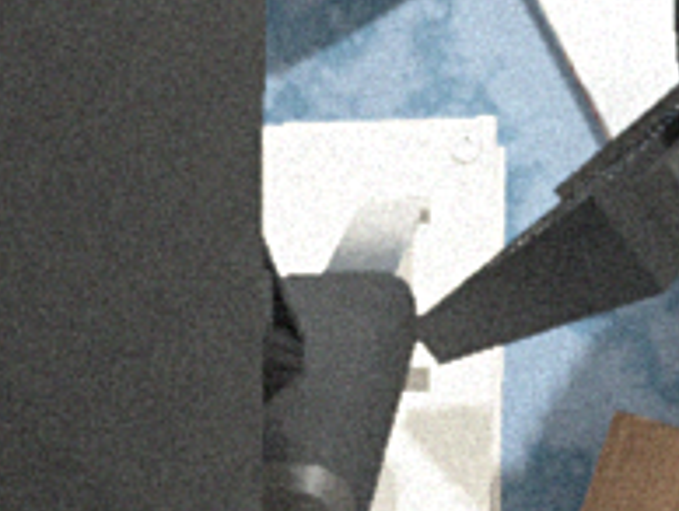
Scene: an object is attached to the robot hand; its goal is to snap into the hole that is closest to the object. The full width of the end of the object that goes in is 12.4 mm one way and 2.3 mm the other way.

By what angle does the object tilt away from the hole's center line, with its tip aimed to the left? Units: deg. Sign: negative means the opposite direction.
+1

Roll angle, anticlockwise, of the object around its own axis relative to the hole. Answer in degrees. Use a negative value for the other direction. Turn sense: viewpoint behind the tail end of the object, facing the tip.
0

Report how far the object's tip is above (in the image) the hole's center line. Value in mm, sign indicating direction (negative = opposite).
+0.1

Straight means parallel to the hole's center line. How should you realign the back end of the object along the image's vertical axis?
Tilt it up
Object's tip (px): (392, 204)
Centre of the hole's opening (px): (392, 210)
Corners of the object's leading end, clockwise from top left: (369, 202), (415, 201), (416, 207), (370, 208)
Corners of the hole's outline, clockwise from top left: (355, 198), (430, 196), (430, 223), (355, 225)
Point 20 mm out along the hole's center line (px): (376, 198)
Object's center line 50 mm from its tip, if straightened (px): (343, 166)
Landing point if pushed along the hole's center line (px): (400, 210)
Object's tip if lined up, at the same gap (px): (385, 205)
